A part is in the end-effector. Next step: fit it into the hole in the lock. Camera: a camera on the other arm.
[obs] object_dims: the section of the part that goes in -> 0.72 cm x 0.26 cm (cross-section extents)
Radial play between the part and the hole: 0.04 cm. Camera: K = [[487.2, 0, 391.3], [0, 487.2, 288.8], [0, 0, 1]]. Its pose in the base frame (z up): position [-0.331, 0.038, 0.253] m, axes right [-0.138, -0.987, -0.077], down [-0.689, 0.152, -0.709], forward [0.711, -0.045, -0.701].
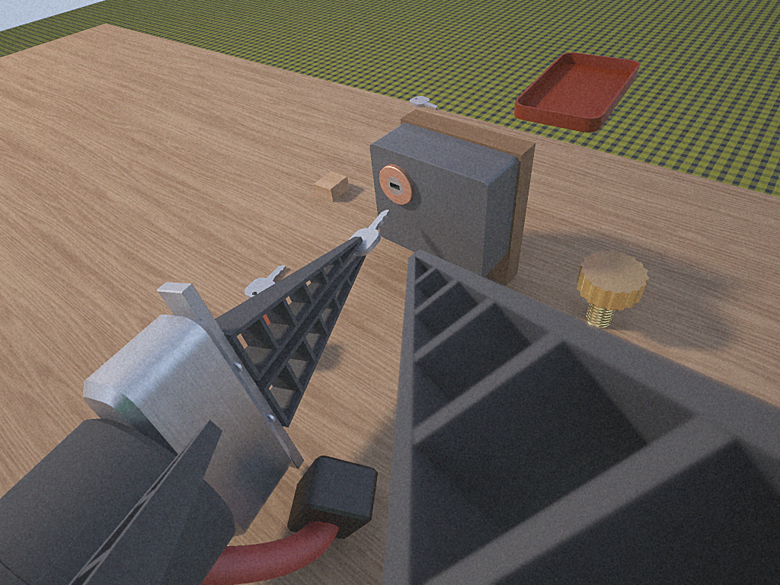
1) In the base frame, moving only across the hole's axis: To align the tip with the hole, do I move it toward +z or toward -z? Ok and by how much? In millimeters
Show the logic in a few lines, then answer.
Move toward the bottom of the picture ≈ -10.3 mm, along [-0.52, -0.48, -0.71]
Move away from the viewer ≈ -10.5 mm, along [0.52, 0.48, -0.71]
z: -10.3 × -0.71 + -10.5 × -0.71 = 14.8 mm
=> 14.8 mm +z
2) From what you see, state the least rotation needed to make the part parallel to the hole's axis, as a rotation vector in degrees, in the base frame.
[8, 7, -4]
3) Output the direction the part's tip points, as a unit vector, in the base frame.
[0.71, -0.68, 0.19]
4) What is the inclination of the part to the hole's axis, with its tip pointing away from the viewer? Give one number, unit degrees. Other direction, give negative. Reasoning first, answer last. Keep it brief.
If it were straight, the part would be seen about 54° from end-on
It's seen about 59° from end-on
Its back end leans 59 - 54 = 5° away from the viewer, so its tip points toward the viewer
=> -5
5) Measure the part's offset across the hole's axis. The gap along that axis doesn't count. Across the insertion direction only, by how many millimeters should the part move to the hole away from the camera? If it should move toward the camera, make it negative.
-10.5 mm
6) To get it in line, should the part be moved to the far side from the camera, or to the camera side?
To the camera side, 10.5 mm.
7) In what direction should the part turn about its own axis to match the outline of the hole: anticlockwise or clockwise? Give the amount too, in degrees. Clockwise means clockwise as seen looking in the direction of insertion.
Hard to tell from this view: somewhere between 33° clockwise and 0°. I'd look again from closer, or from another side.
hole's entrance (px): x=394, y=186
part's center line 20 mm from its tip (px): x=371, y=232
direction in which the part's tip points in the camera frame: [0.56, -0.73, 0.40]
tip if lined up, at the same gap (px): x=386, y=192
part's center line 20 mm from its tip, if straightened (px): x=368, y=227
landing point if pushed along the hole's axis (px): x=396, y=205
